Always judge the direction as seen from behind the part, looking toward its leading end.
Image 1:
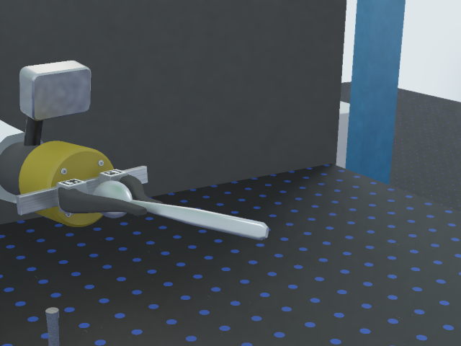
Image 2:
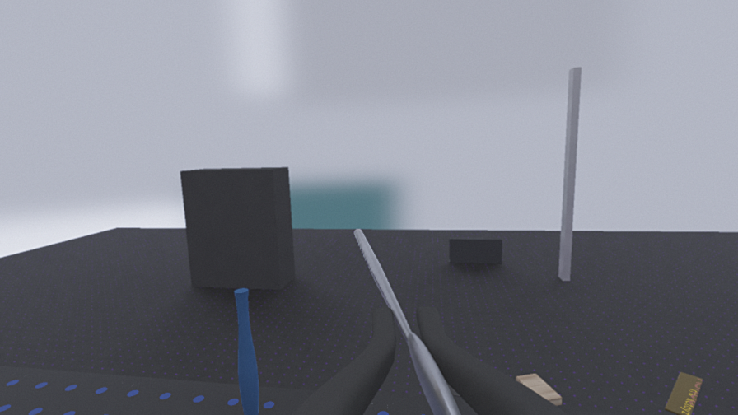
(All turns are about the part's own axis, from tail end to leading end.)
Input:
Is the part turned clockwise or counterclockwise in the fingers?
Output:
counterclockwise
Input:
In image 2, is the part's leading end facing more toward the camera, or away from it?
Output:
away
